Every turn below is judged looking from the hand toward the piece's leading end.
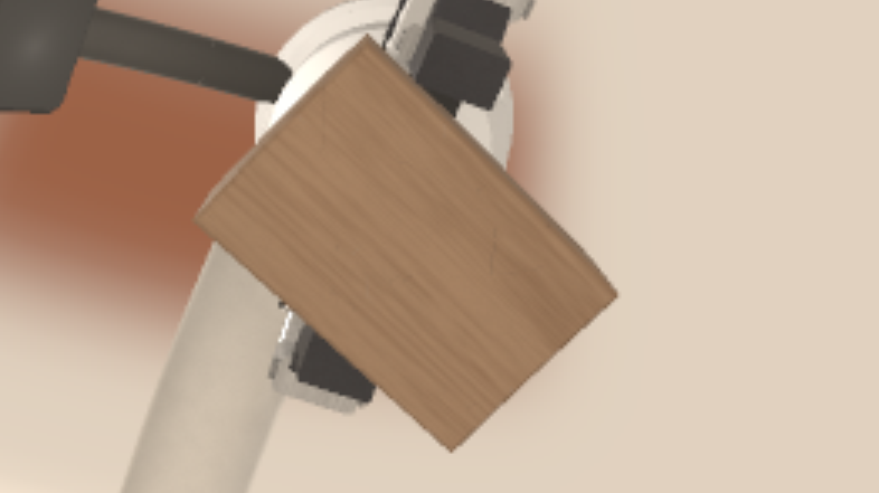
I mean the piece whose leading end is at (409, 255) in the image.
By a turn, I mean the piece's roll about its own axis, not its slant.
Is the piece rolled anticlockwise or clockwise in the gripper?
Anticlockwise

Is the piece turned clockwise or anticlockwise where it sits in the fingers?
Anticlockwise
